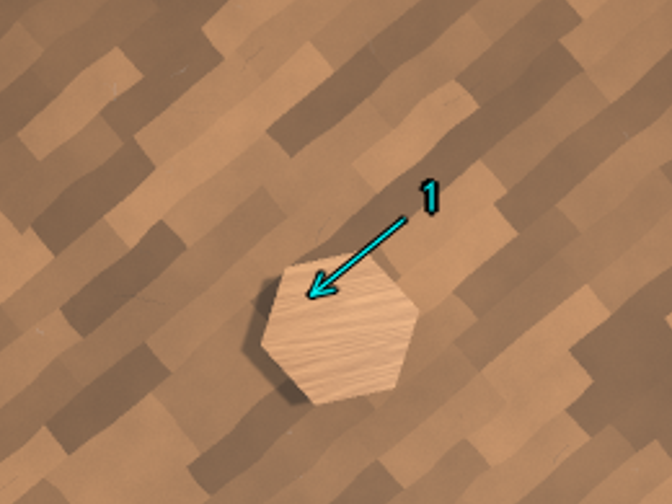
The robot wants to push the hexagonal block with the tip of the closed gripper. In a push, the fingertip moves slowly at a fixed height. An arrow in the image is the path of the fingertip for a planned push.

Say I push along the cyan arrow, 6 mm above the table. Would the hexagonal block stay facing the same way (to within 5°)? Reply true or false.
false
